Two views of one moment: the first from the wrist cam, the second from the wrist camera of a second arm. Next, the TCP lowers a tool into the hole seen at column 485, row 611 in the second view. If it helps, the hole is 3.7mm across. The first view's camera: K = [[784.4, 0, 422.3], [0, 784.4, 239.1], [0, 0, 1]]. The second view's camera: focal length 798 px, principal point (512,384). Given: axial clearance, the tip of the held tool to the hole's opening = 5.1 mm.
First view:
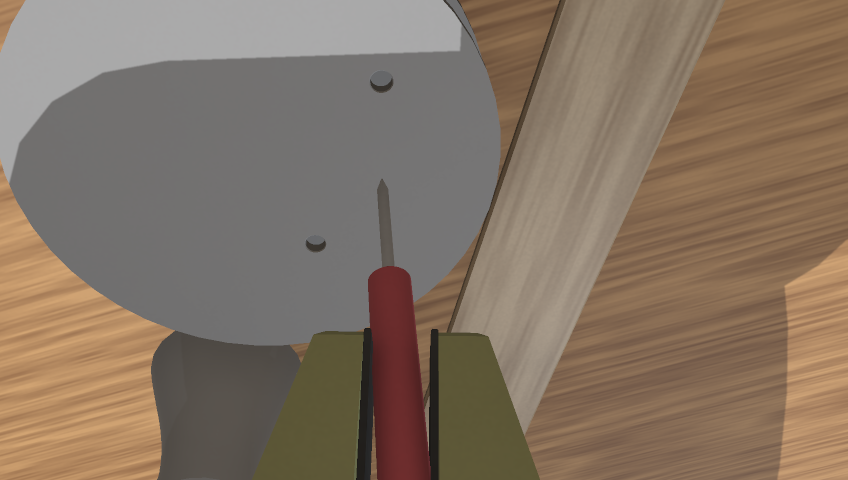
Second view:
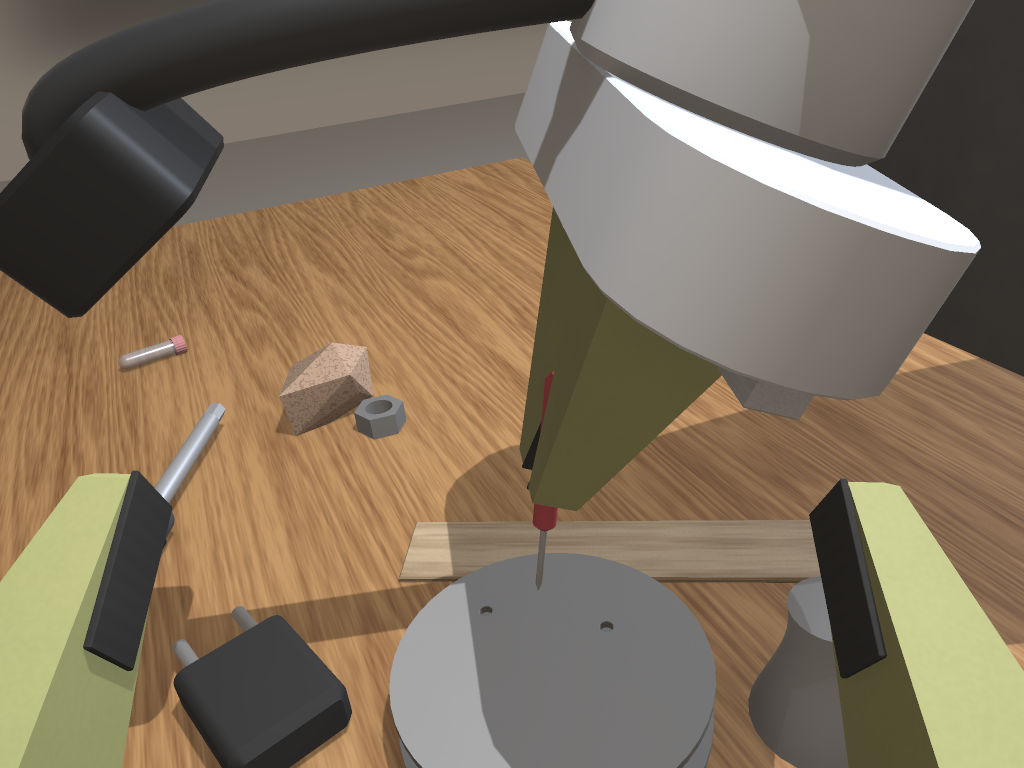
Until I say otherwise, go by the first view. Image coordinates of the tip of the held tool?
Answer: (381,179)
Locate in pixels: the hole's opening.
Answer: (381,81)
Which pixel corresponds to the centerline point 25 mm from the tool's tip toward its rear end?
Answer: (389,286)
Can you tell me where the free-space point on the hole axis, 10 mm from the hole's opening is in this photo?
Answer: (383,108)
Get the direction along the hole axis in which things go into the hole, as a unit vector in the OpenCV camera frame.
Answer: [-0.07, -0.58, 0.81]
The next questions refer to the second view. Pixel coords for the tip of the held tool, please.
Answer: (538,590)
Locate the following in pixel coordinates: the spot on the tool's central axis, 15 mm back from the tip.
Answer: (542,548)
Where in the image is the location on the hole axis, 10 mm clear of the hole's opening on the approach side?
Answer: (481,585)
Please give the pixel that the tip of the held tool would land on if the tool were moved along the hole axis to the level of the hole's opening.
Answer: (539,603)
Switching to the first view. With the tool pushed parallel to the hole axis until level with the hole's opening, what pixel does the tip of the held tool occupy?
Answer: (381,164)
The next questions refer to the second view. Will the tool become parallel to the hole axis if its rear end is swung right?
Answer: No
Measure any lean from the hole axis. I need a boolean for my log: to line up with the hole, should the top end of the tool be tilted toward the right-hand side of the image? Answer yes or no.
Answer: no
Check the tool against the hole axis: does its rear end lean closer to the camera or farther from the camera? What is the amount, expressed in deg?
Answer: 1° farther
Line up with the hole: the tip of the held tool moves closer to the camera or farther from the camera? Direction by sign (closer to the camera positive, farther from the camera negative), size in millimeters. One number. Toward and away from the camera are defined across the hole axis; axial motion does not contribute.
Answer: 0.3
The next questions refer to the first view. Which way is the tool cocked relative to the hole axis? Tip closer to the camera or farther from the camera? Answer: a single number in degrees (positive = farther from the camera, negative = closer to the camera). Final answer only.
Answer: -8
